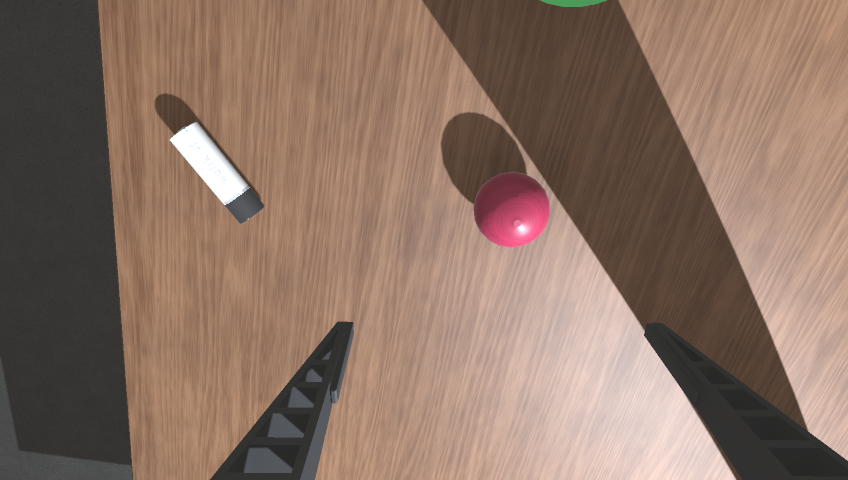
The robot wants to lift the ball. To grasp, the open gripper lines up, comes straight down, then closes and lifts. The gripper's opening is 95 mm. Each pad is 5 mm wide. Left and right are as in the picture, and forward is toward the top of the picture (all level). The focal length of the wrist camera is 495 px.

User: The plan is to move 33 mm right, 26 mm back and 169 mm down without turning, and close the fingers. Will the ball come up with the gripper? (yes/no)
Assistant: yes
